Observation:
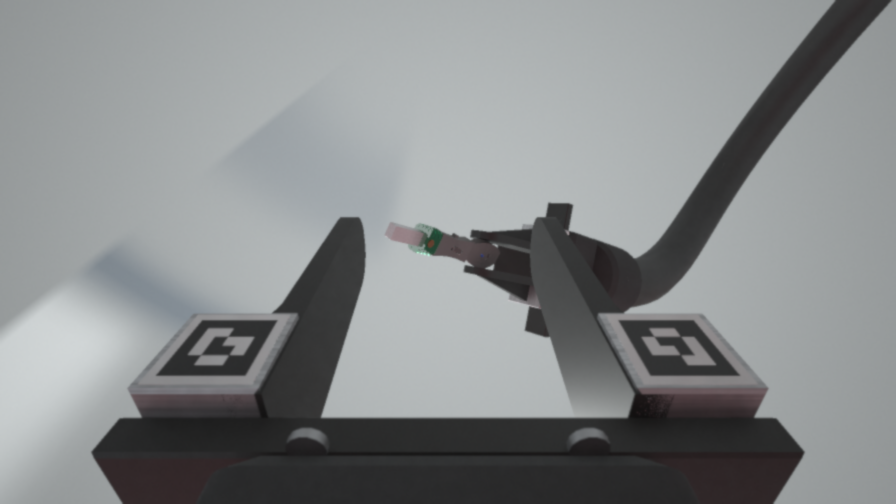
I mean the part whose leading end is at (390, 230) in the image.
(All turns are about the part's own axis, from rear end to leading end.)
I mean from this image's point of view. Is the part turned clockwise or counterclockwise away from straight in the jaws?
Clockwise

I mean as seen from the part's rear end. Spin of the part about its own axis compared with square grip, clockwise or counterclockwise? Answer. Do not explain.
Counterclockwise
